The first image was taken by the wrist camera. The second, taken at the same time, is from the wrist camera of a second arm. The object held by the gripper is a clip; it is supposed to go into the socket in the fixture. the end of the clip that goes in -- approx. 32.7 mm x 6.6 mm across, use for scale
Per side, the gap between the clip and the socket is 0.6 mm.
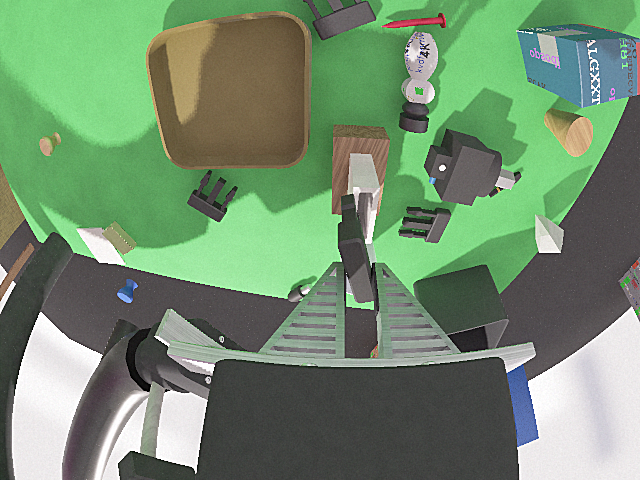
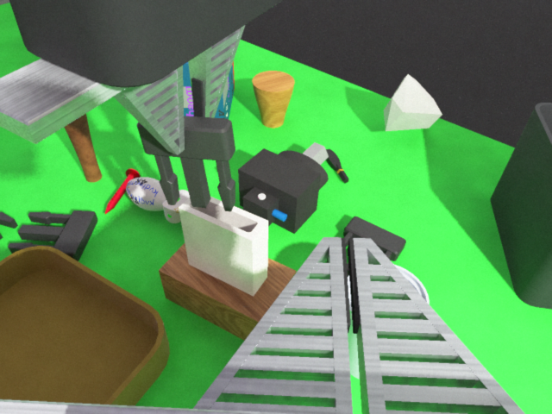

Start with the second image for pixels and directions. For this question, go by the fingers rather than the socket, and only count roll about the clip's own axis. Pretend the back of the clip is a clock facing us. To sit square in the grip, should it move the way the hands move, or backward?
It should move the way the hands move, 17°.
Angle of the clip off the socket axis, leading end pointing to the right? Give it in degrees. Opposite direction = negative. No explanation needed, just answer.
4
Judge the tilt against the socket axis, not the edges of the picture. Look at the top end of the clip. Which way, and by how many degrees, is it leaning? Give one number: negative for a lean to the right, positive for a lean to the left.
+4°
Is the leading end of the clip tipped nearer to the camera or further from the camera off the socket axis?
nearer
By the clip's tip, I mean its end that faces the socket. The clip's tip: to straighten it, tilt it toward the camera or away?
Away, by 4°.
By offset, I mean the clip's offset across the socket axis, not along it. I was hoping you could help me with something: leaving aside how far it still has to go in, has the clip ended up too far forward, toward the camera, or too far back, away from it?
forward
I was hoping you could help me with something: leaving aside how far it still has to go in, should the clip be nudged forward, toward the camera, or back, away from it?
back
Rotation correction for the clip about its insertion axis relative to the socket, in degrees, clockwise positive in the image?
+17
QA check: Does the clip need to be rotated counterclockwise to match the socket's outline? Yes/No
No
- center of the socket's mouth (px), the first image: (363, 217)
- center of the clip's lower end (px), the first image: (353, 219)
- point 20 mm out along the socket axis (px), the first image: (366, 242)
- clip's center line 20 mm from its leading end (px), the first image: (355, 242)
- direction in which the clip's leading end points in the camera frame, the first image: [0.05, -0.63, 0.78]
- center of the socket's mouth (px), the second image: (222, 214)
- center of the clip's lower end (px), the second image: (201, 203)
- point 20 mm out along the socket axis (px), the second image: (220, 181)
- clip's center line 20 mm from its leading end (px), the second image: (193, 166)
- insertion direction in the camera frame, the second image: [-0.02, 0.71, 0.70]
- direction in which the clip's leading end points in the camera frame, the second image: [0.06, 0.75, 0.66]
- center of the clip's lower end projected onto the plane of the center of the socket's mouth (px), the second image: (203, 217)
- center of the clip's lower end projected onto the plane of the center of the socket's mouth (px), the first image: (352, 208)
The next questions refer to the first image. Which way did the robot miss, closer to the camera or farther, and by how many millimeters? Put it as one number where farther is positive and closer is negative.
-7 mm
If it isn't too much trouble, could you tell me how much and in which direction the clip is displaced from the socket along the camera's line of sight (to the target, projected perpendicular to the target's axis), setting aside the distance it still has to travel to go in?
7 mm toward the camera
